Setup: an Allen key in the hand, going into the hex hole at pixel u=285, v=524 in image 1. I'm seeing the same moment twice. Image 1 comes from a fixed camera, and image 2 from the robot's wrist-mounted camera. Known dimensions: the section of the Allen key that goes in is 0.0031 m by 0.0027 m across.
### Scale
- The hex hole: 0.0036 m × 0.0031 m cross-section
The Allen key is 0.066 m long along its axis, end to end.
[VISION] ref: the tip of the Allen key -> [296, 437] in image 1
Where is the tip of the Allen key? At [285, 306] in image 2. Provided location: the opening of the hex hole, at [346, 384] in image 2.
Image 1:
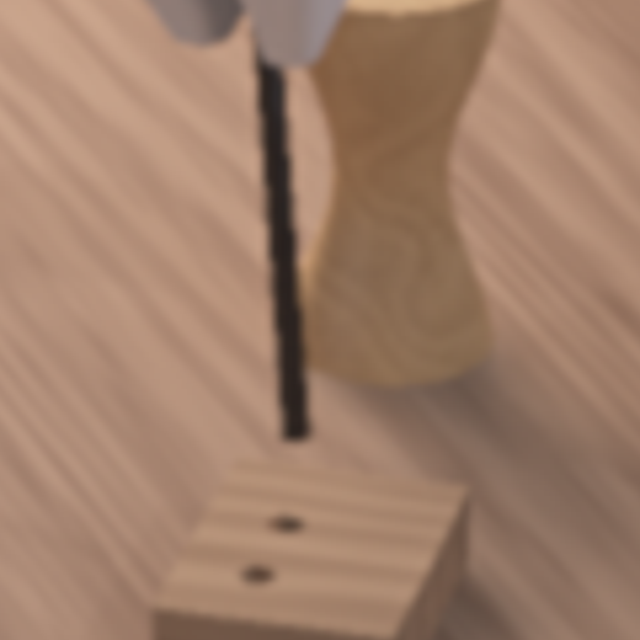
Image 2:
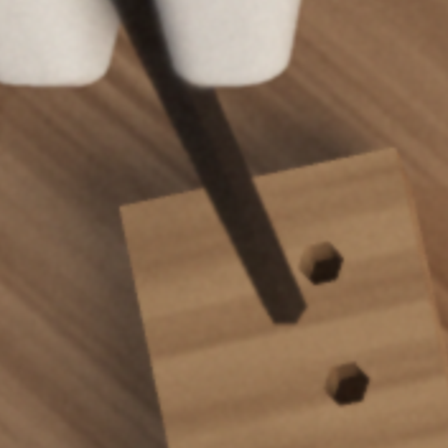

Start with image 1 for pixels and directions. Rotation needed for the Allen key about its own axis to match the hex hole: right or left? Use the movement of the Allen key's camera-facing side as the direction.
Right
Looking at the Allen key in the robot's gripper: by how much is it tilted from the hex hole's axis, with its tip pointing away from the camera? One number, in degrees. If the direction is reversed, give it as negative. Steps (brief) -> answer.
If it were straight, the Allen key would be seen about 62° from end-on
It's seen about 61° from end-on
Its top leans 62 - 61 = 1° towards the camera, so its tip points away from the camera
Answer: 1
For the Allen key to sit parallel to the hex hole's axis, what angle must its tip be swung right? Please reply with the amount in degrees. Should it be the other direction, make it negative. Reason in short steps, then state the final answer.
Tip at [296, 437]
30 mm back along its center line: [274, 128]
If it were straight, that would be at [299, 124]
The difference has a component of 25.3 px left
At about 11.78 px/mm, that's 25.3 / 11.78 = 2.1 mm
Its top leans asin(2.1 / 30) = 4° that way, so its tip points right
Answer: -4
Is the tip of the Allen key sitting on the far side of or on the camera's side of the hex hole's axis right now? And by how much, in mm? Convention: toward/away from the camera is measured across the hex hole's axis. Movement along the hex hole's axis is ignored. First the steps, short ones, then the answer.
Image 1: tip at [296, 437], hex hole at [285, 524]
Image 2: tip at [285, 306], hex hole at [346, 384]
Let g be the gap along the axis, d the offset away from image 1's camera, and s the offset to the right in image 1
s ≈ 0.9 mm
In image 1 it looks 7.5 mm out along the axis: 0.88 g + 0.48 d = 7.5
In image 2 it looks 6.6 mm out along the axis: 0.3 g - 0.94 d + 0.15 s = 6.6
Solving: g = 10.5 mm, d = -3.5 mm
Answer: Camera's side, 3.5 mm
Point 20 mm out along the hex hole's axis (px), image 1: [287, 321]
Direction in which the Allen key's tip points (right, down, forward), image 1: [0.05, 0.91, 0.42]
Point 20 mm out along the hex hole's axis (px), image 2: [289, 305]
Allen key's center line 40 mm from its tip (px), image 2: [150, 17]
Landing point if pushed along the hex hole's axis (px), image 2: [315, 348]
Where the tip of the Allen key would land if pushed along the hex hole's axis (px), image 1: [295, 543]
